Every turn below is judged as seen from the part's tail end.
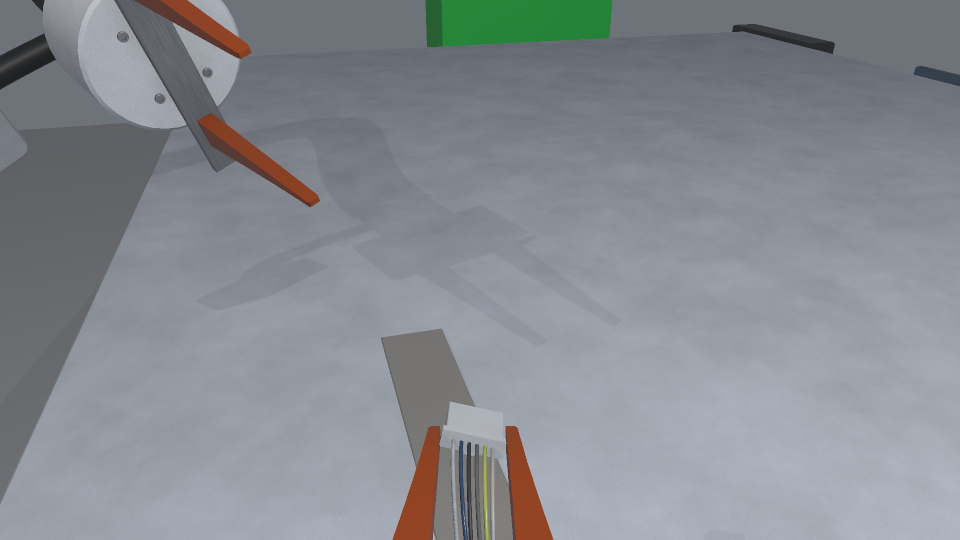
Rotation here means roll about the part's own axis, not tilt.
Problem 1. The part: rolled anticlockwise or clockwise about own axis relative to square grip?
Clockwise
